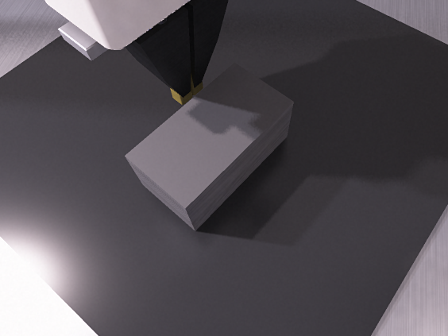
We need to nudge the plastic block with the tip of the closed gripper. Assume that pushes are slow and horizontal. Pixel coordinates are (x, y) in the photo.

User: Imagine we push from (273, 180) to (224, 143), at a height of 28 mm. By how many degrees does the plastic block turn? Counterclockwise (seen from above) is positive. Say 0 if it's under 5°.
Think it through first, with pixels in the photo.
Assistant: In the photo, it goes mostly left.
The center of mass is at (215, 145). Projected to the push's height, it's at (213, 134).
The push's line passes through the center of mass.
Pushing left, through the center of mass, slides it with almost no turn.
Answer: 0
